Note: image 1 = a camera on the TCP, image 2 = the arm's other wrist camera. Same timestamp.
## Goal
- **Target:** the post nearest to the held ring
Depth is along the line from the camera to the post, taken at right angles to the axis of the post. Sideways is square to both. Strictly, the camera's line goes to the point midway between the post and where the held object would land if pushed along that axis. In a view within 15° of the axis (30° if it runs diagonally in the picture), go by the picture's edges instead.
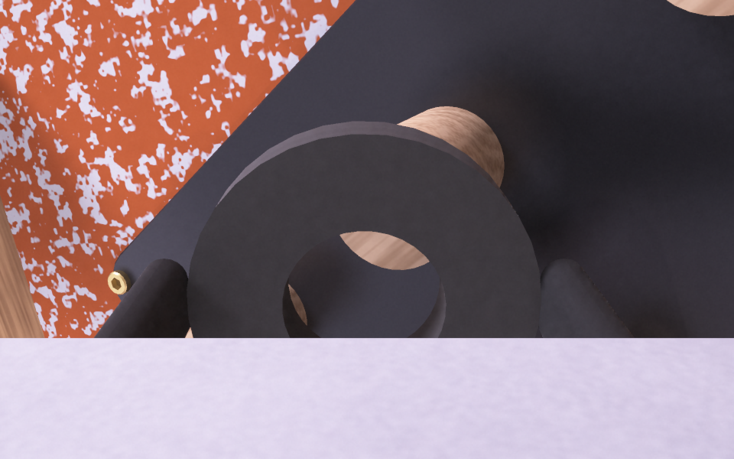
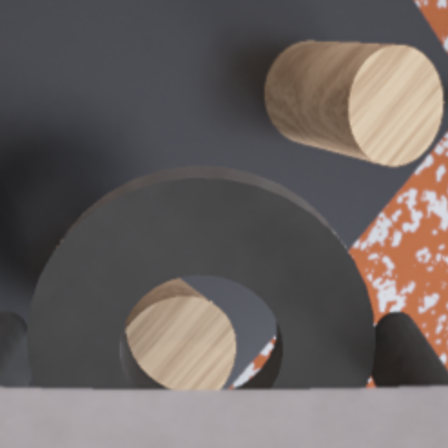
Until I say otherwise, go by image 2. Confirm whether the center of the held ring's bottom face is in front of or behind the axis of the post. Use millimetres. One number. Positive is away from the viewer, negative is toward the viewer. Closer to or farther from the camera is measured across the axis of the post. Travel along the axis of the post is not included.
-7.5

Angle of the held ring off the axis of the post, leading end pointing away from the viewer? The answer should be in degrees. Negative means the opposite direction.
17

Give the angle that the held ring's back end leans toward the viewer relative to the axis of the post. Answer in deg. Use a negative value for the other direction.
17

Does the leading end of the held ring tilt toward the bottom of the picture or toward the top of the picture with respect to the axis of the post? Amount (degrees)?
18 degrees up

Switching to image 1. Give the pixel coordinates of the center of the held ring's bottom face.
[364, 282]

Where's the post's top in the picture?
[389, 204]

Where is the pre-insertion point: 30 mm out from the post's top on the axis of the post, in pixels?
[304, 265]

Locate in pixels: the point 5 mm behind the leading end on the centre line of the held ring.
[364, 295]

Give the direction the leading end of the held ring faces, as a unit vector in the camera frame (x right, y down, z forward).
[0.00, -0.32, 0.95]

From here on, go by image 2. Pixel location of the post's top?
[176, 358]

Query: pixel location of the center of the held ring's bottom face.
[201, 327]

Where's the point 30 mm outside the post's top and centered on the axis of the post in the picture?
[256, 437]

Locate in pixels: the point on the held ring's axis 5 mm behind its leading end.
[201, 340]

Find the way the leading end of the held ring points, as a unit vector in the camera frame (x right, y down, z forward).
[0.00, -0.32, 0.95]

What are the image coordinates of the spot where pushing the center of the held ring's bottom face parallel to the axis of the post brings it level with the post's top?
[175, 306]

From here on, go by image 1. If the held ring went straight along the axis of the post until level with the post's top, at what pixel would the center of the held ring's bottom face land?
[389, 260]
